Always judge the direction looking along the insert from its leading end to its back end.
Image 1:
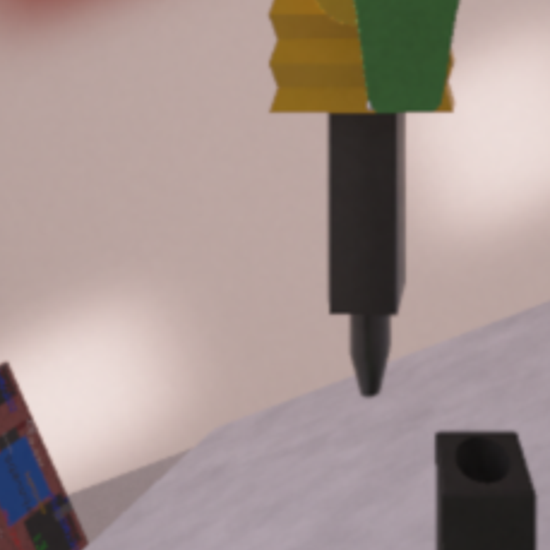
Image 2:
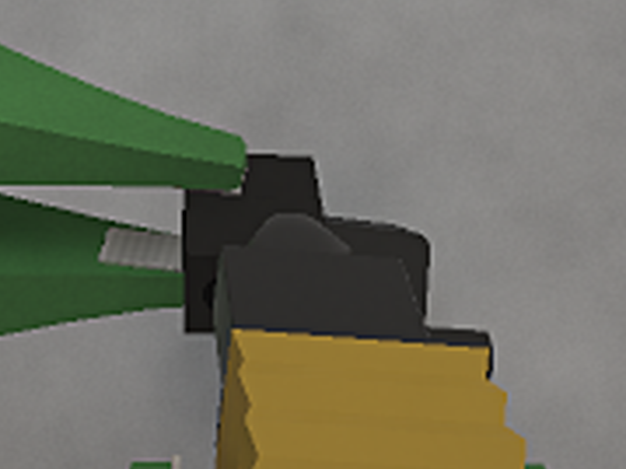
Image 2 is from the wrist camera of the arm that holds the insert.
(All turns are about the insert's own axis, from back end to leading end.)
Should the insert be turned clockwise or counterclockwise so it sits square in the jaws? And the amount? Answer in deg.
7° clockwise
